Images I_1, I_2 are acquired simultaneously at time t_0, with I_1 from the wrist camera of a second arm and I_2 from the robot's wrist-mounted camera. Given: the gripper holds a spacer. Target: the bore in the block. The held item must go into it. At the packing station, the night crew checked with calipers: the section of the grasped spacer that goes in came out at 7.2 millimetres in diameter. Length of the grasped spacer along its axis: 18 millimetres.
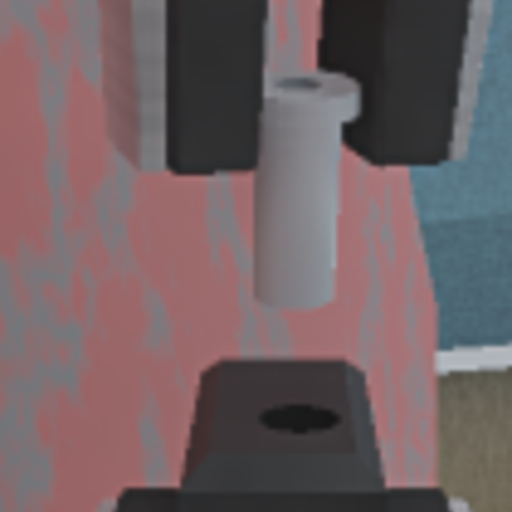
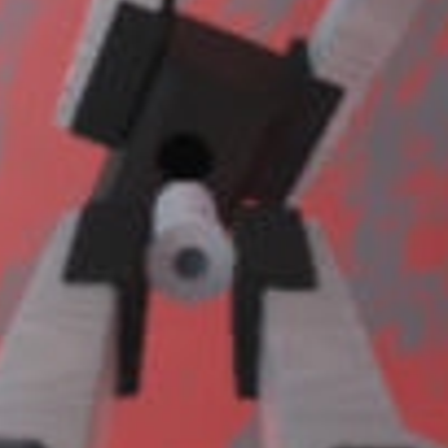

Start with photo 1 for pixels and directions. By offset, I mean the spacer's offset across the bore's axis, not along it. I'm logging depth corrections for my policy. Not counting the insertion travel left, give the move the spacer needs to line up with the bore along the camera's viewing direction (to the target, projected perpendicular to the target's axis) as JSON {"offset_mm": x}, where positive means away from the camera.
{"offset_mm": -1}
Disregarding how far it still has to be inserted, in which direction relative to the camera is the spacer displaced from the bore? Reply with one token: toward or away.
away
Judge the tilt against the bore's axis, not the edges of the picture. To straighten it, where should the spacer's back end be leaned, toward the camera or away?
It should be leaned away from the camera.
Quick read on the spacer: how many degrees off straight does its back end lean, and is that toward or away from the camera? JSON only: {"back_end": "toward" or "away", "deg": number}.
{"back_end": "toward", "deg": 8}
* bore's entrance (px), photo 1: (299, 418)
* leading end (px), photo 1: (293, 293)
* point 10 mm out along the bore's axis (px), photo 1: (300, 310)
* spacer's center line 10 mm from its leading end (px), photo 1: (296, 180)
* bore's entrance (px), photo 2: (185, 159)
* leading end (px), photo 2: (185, 209)
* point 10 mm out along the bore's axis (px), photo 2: (185, 193)
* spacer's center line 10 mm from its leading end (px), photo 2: (188, 238)
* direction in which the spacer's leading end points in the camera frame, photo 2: [-0.05, -0.41, 0.91]
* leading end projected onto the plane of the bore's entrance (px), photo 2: (185, 170)
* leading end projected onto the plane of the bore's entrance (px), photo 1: (292, 413)
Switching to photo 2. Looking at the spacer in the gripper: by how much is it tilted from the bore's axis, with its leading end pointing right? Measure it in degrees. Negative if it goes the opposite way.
-2
